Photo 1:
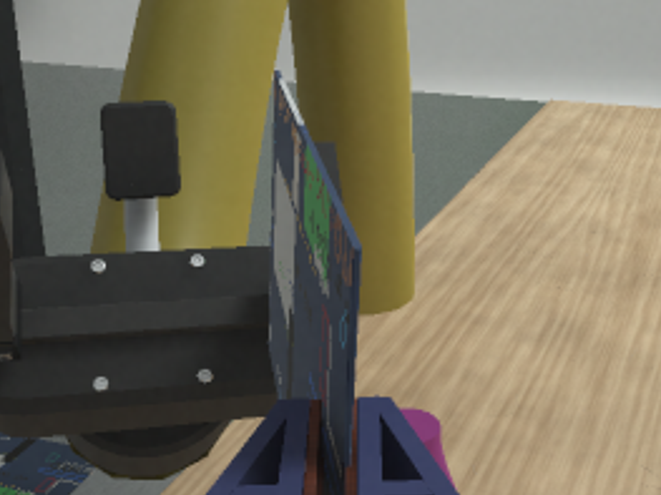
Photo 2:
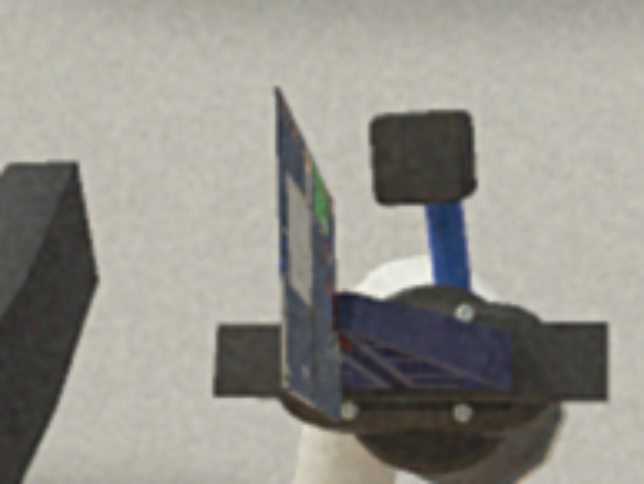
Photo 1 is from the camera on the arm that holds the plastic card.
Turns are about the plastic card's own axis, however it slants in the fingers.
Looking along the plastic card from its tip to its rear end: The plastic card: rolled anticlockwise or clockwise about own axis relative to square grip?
anticlockwise
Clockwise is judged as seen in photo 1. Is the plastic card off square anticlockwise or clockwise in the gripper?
clockwise
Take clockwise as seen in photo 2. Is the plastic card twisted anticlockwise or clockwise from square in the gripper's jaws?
anticlockwise
